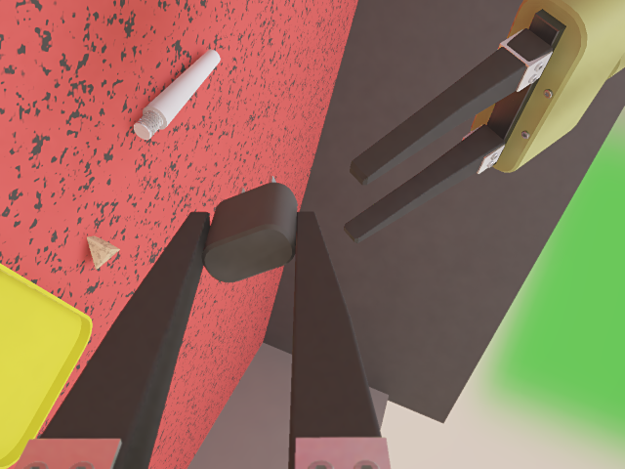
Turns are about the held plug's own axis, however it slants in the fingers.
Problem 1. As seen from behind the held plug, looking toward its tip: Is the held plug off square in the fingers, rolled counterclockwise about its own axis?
yes
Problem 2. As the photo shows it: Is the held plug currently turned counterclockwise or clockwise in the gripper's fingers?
counterclockwise
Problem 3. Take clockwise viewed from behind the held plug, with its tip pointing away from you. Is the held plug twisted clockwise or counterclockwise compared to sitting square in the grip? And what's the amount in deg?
counterclockwise, 23°
